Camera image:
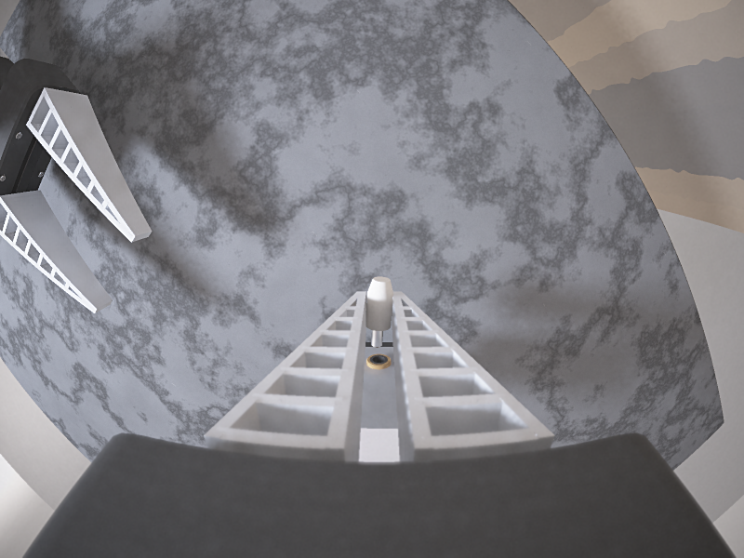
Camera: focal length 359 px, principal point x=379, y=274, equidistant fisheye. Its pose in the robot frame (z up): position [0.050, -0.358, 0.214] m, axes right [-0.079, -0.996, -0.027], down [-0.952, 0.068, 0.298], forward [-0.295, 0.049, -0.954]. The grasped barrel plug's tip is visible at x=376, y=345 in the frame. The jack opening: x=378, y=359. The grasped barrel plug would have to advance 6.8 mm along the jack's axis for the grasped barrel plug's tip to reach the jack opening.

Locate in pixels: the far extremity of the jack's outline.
x=378, y=356
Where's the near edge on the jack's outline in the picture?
x=378, y=362
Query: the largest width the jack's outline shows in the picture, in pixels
13 px
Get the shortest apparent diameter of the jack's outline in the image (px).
6 px
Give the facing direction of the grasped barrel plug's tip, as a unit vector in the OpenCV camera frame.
[-0.07, 0.95, 0.30]
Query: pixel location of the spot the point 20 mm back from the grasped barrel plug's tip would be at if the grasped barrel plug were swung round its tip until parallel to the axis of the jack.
x=376, y=307
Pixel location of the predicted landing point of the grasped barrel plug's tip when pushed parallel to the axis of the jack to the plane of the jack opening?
x=376, y=357
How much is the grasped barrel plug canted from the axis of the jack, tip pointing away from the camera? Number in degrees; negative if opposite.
0
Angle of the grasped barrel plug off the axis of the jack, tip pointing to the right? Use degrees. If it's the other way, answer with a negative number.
-4
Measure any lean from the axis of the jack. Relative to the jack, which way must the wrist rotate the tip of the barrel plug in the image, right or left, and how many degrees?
Right, 4 degrees
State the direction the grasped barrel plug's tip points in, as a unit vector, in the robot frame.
[-0.99, 0.15, 0.00]
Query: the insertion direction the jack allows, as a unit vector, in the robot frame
[-1.00, 0.08, 0.00]
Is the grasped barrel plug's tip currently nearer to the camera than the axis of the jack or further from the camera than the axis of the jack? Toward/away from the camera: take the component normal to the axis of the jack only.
Further
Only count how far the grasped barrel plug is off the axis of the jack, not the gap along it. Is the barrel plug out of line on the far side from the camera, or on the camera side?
On the far side from the camera, 1.9 mm.
